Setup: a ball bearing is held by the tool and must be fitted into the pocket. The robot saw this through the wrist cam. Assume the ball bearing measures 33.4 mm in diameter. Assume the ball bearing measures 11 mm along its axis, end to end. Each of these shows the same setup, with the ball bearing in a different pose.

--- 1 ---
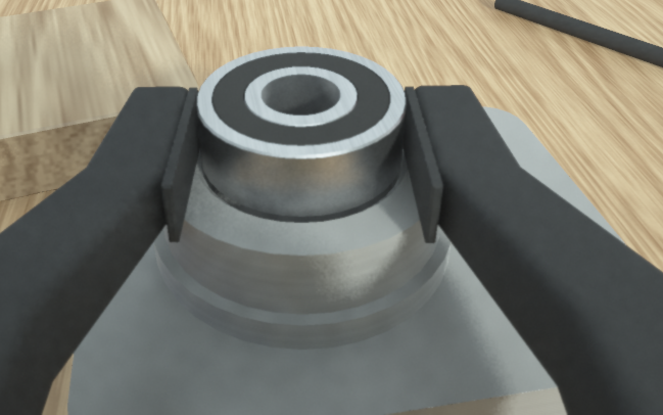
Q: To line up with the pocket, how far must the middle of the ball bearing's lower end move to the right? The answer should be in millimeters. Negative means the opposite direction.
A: 0

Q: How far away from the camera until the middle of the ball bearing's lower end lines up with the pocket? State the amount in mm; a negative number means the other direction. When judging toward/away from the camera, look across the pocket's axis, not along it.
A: 0

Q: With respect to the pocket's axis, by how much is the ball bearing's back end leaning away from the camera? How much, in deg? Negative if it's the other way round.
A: 0
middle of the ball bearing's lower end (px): (300, 149)
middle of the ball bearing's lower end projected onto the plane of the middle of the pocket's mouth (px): (300, 150)
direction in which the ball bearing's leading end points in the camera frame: [0.02, 0.84, 0.54]

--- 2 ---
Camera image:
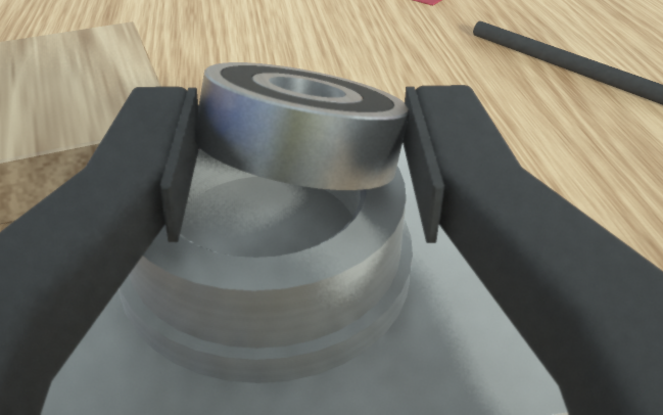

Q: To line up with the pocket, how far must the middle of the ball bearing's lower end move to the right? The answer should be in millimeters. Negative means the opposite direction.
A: -6

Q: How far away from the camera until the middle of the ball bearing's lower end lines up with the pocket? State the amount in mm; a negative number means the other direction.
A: 0

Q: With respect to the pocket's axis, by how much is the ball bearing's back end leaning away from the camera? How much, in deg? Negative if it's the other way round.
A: 18
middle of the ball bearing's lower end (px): (294, 150)
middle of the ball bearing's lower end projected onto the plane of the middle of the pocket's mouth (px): (295, 184)
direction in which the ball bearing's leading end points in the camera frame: [-0.18, 0.96, 0.22]

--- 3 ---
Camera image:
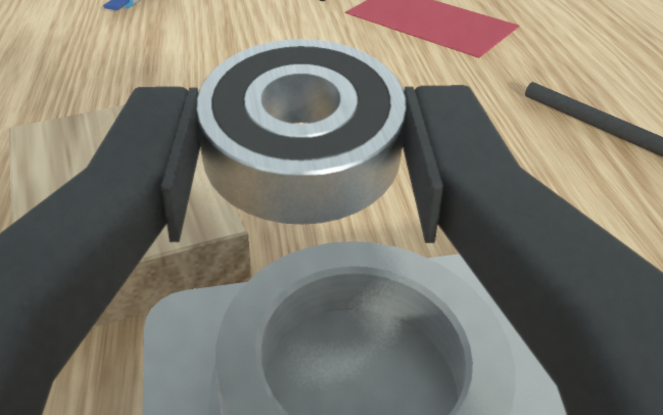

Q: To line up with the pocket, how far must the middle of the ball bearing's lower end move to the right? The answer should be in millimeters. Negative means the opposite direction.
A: 11

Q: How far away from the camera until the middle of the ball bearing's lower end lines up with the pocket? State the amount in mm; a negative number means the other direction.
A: -19

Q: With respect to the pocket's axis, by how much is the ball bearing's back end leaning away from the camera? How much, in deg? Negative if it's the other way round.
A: -7
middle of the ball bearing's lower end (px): (301, 147)
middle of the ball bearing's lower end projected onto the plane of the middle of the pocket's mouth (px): (301, 259)
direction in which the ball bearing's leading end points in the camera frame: [0.03, 0.76, 0.65]

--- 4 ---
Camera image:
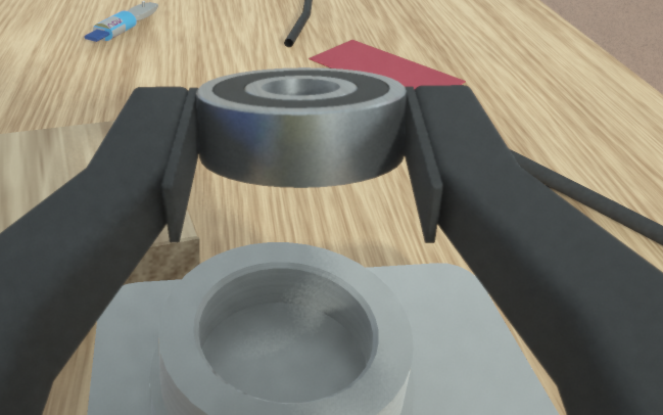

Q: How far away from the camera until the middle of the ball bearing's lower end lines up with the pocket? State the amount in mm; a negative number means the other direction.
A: 0

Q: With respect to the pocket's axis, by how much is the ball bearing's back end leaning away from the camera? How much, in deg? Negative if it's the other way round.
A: 14
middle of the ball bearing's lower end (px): (301, 151)
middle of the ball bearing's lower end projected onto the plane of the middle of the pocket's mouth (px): (286, 324)
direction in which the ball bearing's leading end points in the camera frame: [0.02, 0.97, 0.24]
